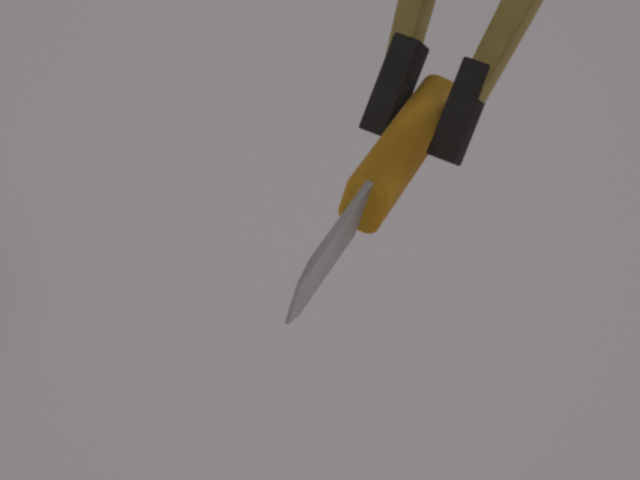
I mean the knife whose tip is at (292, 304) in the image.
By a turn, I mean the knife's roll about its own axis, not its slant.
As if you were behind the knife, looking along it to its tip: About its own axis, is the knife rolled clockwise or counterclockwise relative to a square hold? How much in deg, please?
8° counterclockwise
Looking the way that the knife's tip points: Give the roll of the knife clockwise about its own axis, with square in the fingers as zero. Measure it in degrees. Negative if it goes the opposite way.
-8
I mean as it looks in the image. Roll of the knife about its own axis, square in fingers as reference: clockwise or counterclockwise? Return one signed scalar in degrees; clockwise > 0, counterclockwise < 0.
8
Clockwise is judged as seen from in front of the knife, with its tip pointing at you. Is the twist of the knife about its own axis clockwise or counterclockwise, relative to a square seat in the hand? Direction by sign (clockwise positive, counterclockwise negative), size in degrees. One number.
8
